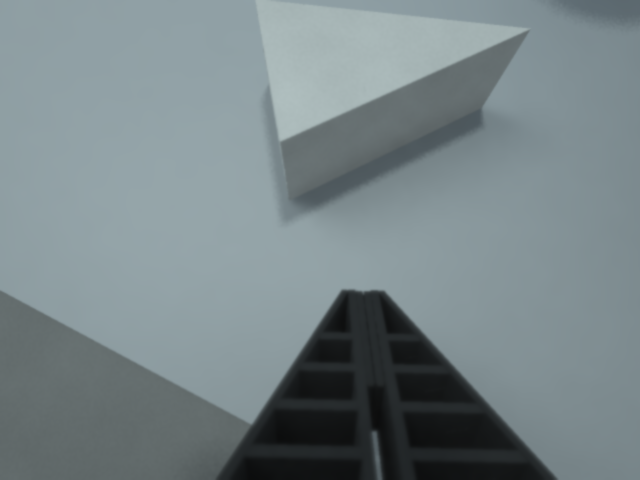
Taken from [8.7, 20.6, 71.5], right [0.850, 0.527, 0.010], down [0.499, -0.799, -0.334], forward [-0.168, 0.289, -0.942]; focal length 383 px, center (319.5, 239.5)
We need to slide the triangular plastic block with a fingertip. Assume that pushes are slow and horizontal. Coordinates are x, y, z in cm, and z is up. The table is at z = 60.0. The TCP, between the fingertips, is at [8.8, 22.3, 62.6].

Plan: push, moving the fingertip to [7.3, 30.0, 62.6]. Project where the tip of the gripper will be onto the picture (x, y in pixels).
[446, 62]

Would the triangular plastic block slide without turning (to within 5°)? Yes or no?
No
